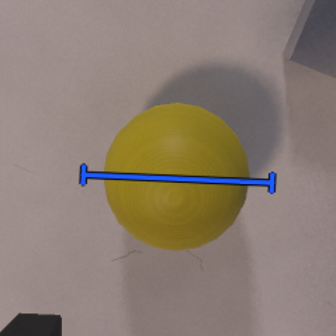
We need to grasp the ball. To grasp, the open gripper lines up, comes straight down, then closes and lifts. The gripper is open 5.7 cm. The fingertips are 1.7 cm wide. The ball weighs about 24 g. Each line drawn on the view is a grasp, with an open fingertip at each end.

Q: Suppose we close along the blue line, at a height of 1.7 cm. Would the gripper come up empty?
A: No
